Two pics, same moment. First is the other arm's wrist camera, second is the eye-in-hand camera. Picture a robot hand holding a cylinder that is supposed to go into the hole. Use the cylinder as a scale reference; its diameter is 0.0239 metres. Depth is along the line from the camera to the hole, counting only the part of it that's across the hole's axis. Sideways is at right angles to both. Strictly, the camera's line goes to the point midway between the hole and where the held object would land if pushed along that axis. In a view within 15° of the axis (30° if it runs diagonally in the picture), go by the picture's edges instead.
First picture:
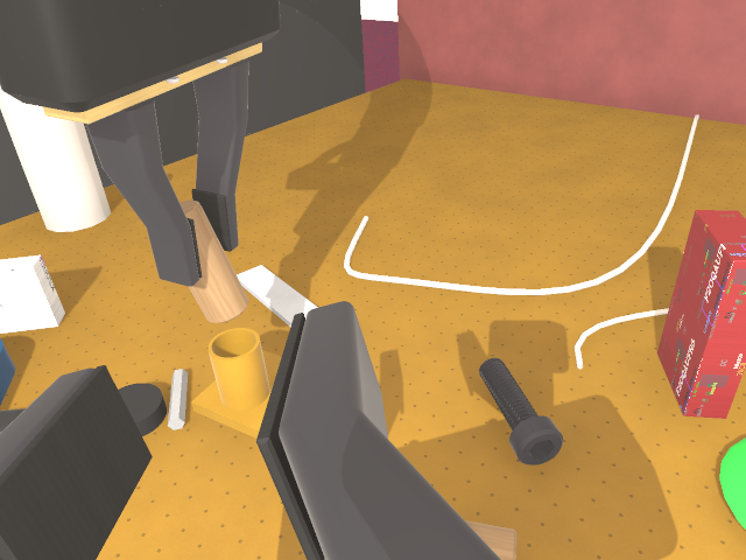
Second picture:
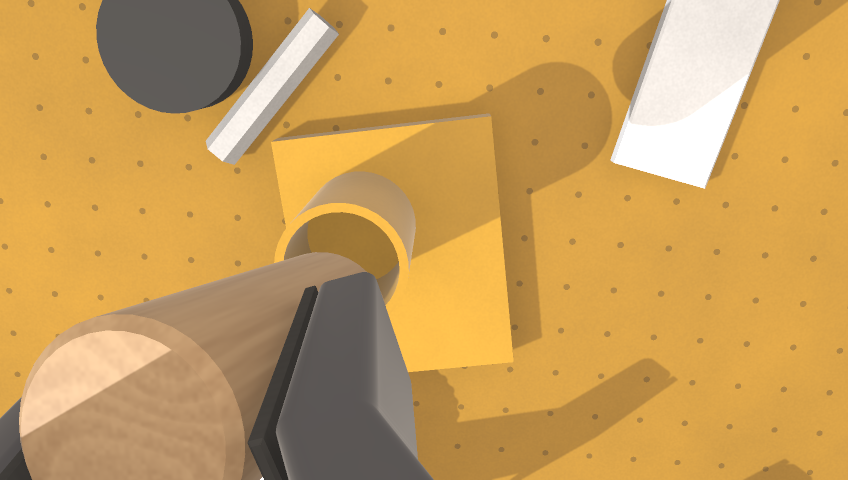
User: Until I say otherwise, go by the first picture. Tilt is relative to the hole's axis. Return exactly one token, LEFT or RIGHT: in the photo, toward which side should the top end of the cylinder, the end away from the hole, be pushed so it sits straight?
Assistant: RIGHT
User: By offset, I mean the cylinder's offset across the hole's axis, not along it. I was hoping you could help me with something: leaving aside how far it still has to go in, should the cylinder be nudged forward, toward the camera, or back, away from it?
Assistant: back
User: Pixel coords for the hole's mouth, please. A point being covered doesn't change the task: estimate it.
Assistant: (234, 343)
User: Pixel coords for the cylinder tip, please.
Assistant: (228, 310)
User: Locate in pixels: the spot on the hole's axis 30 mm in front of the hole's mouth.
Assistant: (223, 298)
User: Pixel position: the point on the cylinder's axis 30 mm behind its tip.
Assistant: (203, 264)
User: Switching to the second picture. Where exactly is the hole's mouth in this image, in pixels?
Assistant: (341, 268)
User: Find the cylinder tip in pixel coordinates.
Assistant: (324, 317)
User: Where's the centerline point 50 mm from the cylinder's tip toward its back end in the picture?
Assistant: (180, 404)
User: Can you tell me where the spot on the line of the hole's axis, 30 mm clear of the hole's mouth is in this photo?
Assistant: (316, 323)
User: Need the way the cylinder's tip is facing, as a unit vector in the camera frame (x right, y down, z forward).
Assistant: [0.18, -0.08, 0.98]
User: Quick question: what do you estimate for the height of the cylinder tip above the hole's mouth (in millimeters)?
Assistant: 23 mm
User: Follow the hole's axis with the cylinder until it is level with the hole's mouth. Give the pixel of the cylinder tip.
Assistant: (342, 276)
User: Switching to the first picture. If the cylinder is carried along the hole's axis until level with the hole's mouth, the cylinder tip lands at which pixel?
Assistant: (236, 344)
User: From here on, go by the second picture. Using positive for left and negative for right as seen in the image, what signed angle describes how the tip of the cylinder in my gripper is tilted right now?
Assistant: -12°
